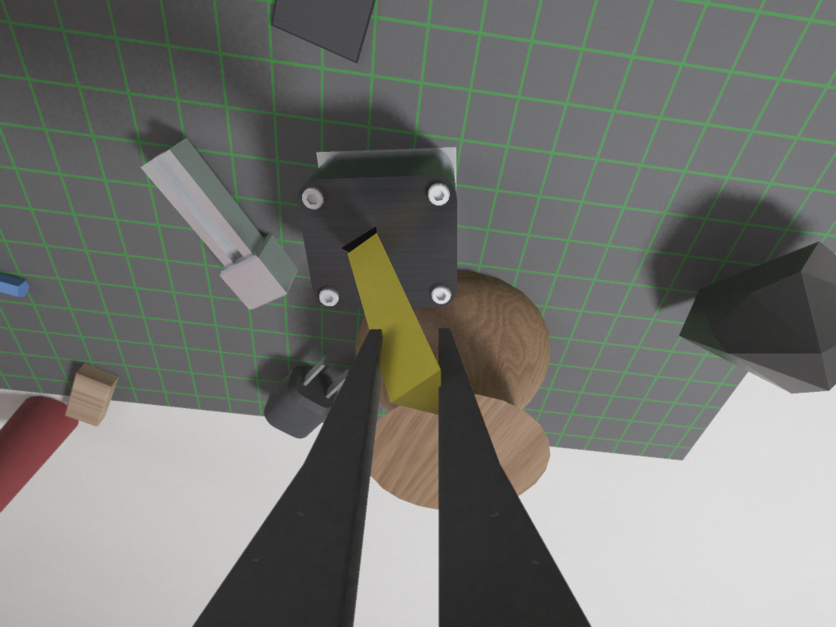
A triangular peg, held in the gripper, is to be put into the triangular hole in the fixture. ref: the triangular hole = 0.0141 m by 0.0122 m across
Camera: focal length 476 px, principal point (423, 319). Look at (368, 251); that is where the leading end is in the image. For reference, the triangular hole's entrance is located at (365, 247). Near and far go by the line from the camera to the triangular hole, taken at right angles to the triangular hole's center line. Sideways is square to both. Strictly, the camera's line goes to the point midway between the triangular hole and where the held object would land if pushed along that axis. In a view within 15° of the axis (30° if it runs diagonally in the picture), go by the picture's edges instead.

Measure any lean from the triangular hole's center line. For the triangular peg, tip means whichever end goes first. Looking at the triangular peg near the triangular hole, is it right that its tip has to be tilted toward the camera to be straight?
Yes
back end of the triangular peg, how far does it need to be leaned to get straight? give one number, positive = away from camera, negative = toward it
+5.8°
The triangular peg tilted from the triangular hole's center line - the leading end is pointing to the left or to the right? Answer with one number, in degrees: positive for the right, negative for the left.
-14.7
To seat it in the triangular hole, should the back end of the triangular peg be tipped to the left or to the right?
left
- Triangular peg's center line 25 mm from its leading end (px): (381, 285)
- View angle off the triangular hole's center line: 23.8°
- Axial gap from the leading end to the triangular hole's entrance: 2.4 mm
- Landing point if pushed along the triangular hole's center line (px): (369, 248)
